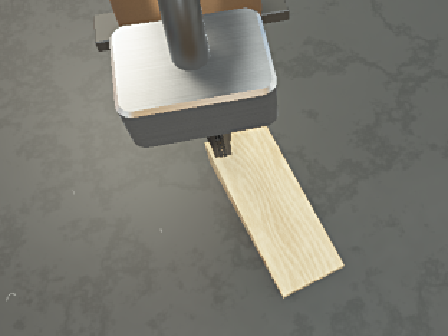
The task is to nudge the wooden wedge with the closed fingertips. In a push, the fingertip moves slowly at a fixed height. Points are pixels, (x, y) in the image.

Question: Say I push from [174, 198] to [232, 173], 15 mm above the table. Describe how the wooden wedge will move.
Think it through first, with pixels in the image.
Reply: In the image, it goes mostly right.
The center of mass is at [262, 189]. Projected to the push's height, it's at [261, 183].
The push's line passes above the center of mass.
Pushing right, above the center of mass, turns it clockwise.
Answer: It slides, and turns clockwise by about 10° (seen from above).
